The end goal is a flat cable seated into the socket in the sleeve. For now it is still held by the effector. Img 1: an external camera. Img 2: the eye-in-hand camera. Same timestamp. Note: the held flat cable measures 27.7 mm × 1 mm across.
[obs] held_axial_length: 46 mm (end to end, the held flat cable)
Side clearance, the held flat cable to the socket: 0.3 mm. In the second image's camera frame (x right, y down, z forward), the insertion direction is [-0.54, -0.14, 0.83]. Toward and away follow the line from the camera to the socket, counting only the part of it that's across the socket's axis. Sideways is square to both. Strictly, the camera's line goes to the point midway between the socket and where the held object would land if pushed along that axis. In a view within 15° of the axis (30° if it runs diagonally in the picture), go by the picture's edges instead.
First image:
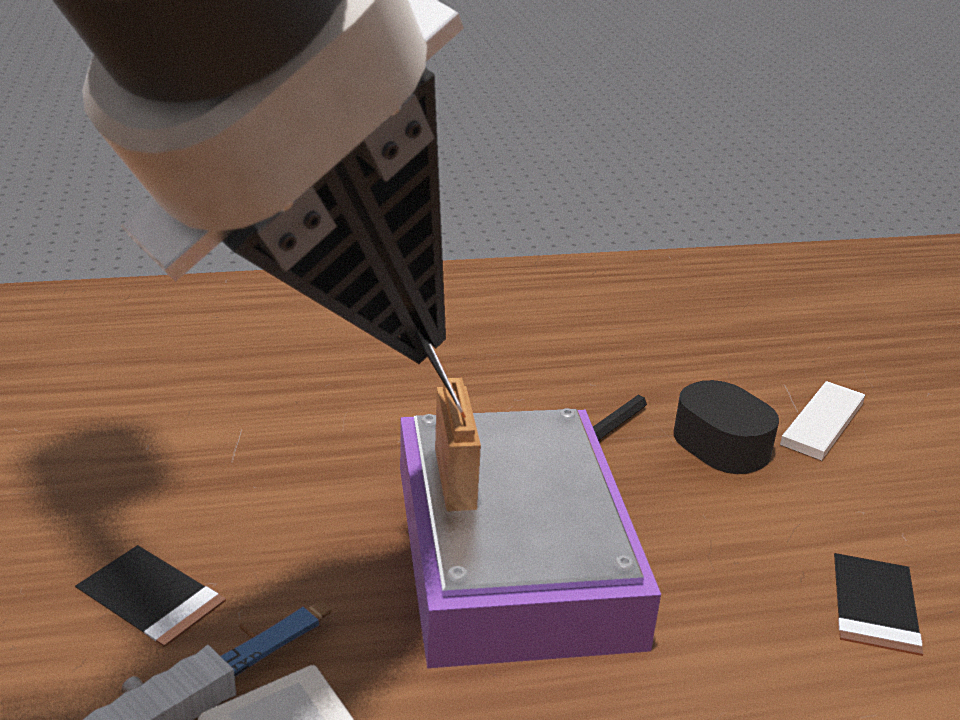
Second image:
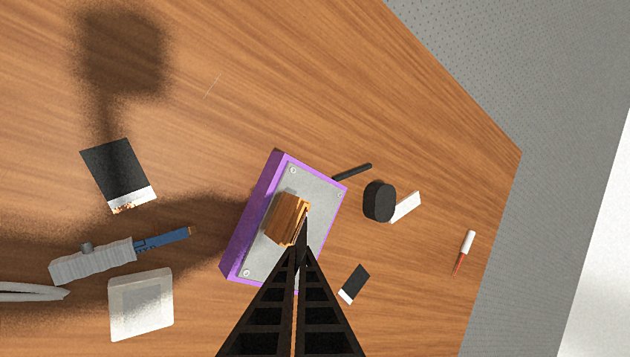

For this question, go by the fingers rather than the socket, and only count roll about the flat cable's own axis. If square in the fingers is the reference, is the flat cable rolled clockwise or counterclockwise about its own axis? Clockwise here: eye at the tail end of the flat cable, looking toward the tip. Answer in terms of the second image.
clockwise

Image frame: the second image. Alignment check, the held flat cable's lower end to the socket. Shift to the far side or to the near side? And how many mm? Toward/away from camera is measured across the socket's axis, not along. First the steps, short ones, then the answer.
The second image: tip at x=300, y=225, socket at x=298, y=225
The first image: tip at x=450, y=386, socket at x=458, y=403
Let g be the gap along the axis, d the offset away from the second image's camera, and s the offset downward in the second image
s ≈ -0.1 mm
In the second image it looks 1.2 mm out along the axis: 0.57 g + 0.82 d = 1.2
In the first image it looks 5.6 mm out along the axis: 0.84 g + 0.02 d - 0.55 s = 5.6
Solving: g = 6.7 mm, d = -3.2 mm
So: far side, 3.2 mm

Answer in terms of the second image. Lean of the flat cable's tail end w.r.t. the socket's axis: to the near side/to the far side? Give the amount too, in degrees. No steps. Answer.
near side, 20°

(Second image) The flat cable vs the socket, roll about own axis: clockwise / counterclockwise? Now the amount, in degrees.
counterclockwise, 11°

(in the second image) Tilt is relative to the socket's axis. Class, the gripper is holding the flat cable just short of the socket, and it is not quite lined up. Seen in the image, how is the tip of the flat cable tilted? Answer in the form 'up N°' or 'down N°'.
up 27°

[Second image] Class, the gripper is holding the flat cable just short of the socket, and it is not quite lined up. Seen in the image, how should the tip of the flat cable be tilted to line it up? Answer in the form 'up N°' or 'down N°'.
down 27°
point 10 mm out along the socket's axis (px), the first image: x=459, y=379
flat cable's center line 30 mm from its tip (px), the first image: x=424, y=343
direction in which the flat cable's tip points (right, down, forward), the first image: [0.25, 0.49, 0.84]
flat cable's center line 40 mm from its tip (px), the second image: x=297, y=262
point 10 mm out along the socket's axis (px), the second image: x=305, y=229
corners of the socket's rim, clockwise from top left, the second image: x=305, y=206, x=307, y=207, x=291, y=243, x=289, y=243
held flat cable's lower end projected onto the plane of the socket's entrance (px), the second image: x=295, y=223
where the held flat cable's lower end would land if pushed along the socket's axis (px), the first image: x=449, y=402
